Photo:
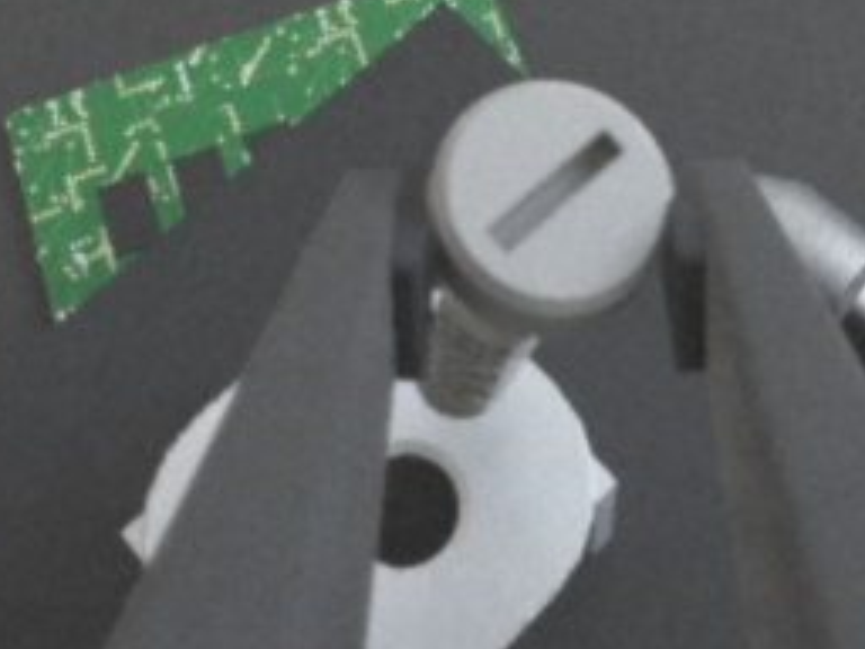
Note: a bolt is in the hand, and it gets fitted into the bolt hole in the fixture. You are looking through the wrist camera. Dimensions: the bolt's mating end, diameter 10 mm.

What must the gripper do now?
Tilt the bolt's tail end 11.0° to the left, pivoting on its tip. Move the bolt 5.8 mm to the left and 11.3 mm toward the bottom of the picture. Then guide it straight in.
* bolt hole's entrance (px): [404, 508]
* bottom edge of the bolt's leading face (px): [458, 420]
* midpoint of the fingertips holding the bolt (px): [547, 213]
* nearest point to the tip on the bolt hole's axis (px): [396, 487]
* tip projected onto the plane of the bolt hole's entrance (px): [464, 397]
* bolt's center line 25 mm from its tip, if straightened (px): [445, 297]
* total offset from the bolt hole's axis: 12.7 mm
